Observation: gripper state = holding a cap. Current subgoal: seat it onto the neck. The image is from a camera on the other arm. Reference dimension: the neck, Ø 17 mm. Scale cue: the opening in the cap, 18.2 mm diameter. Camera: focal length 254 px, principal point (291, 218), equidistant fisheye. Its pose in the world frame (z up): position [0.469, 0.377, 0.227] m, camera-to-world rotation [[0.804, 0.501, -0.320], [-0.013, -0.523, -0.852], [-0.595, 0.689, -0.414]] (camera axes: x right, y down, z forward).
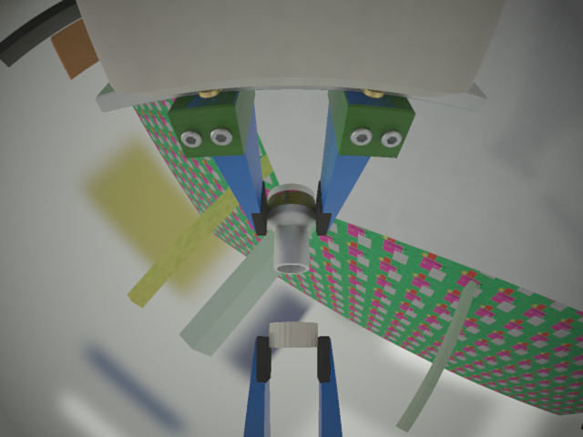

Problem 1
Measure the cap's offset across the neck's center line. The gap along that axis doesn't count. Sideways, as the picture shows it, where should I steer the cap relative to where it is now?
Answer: Further left
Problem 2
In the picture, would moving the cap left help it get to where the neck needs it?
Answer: Yes
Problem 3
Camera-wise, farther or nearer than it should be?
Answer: Farther
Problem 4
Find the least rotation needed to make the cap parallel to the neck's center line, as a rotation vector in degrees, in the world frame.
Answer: [0, 0, 0]
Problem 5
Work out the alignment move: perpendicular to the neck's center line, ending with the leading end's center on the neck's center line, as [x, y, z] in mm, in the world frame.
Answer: [-0.4, 9.3, 0.9]
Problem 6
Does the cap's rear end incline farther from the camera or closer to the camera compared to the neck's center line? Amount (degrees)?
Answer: 0°
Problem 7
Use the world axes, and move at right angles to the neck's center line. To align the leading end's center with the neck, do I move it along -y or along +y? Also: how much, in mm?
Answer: +y, 9.3 mm
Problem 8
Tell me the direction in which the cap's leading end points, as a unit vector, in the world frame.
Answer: [-0.59, 0.06, -0.80]
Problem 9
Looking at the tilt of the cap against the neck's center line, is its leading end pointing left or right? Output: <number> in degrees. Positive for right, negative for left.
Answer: 0
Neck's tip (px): (291, 269)
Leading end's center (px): (293, 323)
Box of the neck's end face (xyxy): [273, 263, 309, 274]
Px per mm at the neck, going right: 2.1
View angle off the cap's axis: 86°
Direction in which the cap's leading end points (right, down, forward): [0.00, -0.88, 0.47]
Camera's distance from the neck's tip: 12.0 cm
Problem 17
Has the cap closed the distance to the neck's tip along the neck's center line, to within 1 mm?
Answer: No
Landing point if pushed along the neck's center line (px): (293, 274)
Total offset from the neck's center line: 9.3 mm
